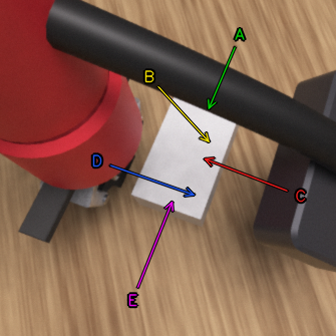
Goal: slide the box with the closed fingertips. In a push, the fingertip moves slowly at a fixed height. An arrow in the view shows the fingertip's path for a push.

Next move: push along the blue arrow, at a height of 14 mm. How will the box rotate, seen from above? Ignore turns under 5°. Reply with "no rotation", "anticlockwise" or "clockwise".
anticlockwise
